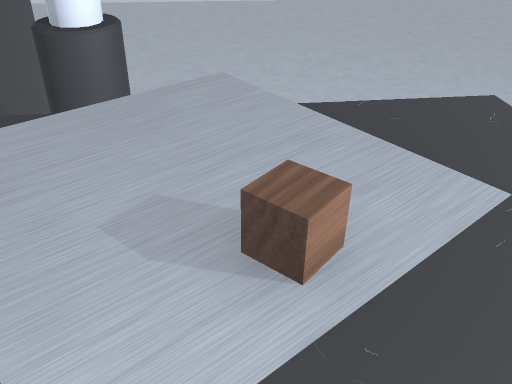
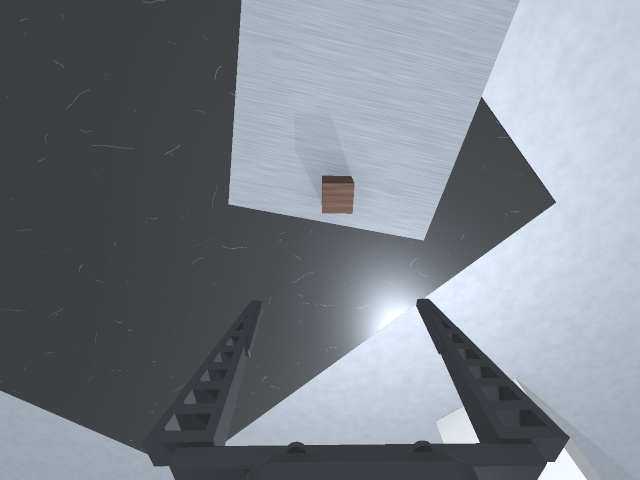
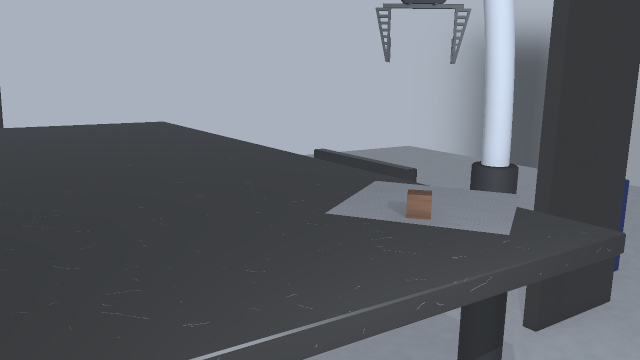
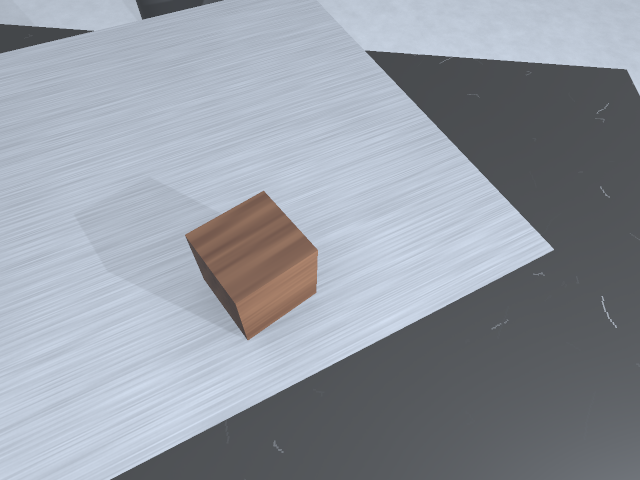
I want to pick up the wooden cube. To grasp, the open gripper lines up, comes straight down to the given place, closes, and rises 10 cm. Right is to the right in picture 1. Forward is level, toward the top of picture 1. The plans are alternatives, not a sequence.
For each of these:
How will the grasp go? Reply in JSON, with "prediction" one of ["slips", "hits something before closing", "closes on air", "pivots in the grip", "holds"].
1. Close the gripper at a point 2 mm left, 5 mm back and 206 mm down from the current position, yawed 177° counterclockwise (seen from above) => {"prediction": "holds"}
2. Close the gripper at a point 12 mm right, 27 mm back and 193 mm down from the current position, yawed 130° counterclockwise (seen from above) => {"prediction": "closes on air"}
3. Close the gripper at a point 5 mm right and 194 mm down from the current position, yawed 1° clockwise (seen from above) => {"prediction": "holds"}
